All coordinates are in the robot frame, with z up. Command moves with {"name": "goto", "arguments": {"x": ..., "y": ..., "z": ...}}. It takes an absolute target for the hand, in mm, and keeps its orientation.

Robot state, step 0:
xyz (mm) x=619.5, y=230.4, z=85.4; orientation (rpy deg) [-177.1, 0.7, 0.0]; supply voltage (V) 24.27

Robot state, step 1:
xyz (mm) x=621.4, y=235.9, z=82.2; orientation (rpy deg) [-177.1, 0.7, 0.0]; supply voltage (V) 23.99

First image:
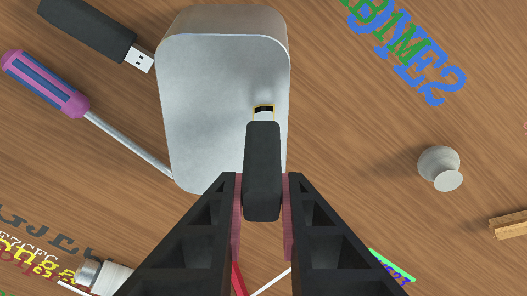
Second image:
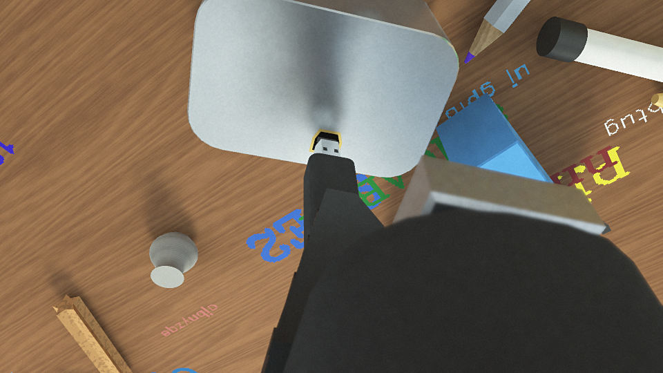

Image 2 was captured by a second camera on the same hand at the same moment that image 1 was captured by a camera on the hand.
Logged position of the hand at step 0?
x=619.5, y=230.4, z=85.4
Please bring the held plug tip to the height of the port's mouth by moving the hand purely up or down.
{"name": "goto", "arguments": {"x": 621.4, "y": 235.9, "z": 78.1}}
